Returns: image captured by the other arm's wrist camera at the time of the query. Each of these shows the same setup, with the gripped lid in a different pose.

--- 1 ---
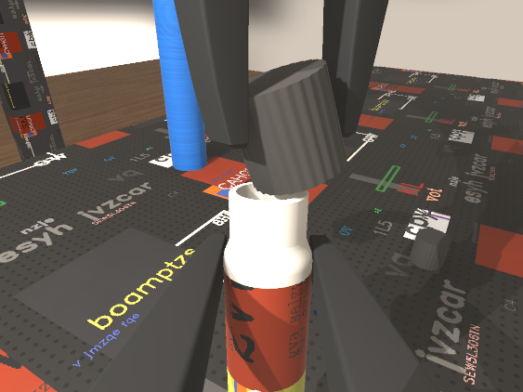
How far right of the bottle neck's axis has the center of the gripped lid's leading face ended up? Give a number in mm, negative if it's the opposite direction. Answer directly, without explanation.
+9
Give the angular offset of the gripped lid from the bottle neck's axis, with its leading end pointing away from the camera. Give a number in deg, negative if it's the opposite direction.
+12
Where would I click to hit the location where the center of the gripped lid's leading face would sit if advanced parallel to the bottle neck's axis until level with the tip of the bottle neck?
(298, 187)
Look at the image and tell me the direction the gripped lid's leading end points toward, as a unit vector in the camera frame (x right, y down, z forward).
[0.31, 0.80, 0.52]

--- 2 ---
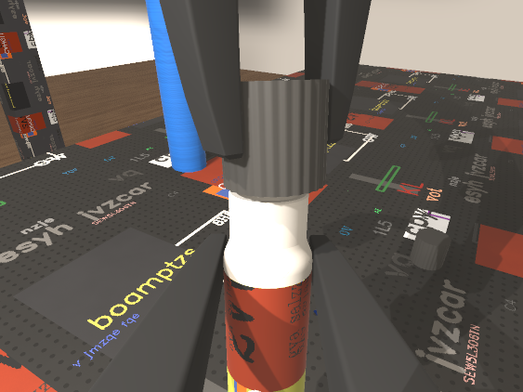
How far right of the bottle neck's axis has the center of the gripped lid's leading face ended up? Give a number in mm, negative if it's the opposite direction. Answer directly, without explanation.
+2
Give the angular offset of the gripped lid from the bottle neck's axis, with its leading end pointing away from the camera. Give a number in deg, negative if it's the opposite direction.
0
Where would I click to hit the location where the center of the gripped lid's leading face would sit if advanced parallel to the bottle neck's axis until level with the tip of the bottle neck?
(274, 193)
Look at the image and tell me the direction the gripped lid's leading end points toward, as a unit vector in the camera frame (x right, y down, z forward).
[0.02, 0.93, 0.37]

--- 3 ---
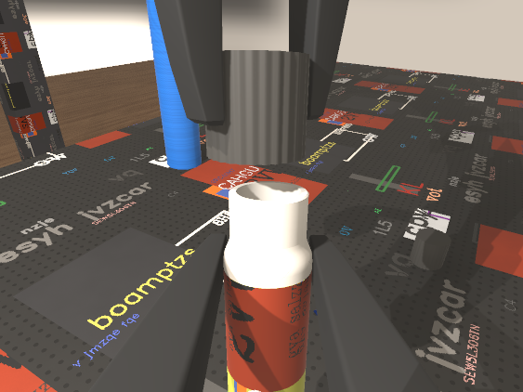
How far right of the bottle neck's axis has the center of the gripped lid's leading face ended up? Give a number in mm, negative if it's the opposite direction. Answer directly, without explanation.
-4
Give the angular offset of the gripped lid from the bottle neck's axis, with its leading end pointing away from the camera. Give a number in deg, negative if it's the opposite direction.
0
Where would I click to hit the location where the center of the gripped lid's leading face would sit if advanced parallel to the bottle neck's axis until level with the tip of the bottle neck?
(256, 186)
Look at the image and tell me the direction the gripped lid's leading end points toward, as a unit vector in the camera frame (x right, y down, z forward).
[-0.01, 0.93, 0.37]

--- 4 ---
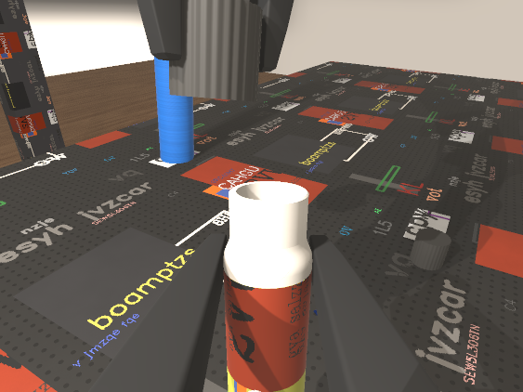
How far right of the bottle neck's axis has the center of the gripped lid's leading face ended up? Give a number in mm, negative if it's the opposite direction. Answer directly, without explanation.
-17
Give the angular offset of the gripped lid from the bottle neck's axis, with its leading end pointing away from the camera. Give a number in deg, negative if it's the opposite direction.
-2
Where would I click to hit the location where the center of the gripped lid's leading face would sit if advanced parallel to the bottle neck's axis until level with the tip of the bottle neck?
(217, 170)
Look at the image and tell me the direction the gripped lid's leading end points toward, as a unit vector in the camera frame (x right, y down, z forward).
[-0.08, 0.94, 0.33]

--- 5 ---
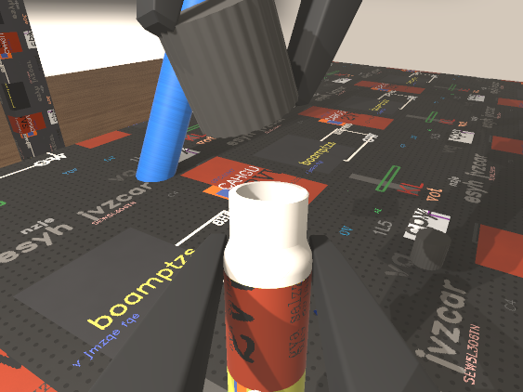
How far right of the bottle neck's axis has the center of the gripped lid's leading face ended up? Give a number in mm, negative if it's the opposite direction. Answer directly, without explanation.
-6
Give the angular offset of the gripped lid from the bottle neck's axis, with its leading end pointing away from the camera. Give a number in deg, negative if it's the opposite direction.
+18
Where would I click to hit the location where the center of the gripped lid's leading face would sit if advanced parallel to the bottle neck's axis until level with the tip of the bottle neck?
(249, 187)
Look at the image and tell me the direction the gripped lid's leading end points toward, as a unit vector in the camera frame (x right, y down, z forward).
[0.30, 0.73, 0.62]

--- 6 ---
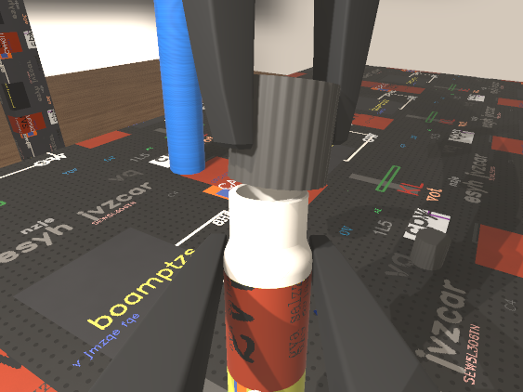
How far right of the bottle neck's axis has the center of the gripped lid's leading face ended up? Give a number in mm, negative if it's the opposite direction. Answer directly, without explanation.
+2
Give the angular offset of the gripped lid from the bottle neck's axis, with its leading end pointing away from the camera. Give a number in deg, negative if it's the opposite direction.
-3
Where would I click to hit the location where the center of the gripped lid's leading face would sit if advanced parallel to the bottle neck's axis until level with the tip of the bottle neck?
(276, 189)
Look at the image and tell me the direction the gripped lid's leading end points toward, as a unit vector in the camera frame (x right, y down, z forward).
[-0.09, 0.94, 0.32]

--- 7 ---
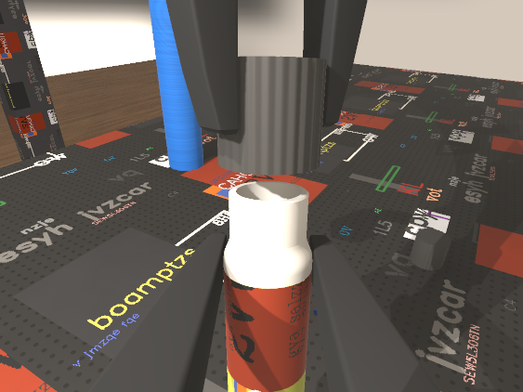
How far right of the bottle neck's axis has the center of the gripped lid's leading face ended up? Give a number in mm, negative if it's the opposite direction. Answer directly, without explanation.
0
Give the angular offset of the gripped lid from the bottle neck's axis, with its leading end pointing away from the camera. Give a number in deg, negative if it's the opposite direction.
0
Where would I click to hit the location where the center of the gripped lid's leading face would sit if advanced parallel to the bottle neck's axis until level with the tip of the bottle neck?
(268, 190)
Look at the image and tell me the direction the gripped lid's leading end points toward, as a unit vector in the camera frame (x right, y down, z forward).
[-0.01, 0.93, 0.37]

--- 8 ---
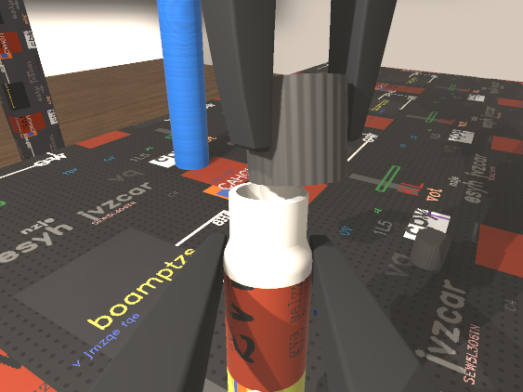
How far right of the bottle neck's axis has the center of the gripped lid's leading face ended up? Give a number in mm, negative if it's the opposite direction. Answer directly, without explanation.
+8
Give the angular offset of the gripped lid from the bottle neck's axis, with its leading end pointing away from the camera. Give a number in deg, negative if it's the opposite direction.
-6
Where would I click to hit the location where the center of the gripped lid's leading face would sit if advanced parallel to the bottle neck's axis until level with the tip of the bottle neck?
(296, 189)
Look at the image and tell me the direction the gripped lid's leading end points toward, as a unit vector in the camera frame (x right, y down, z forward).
[0.05, 0.96, 0.27]
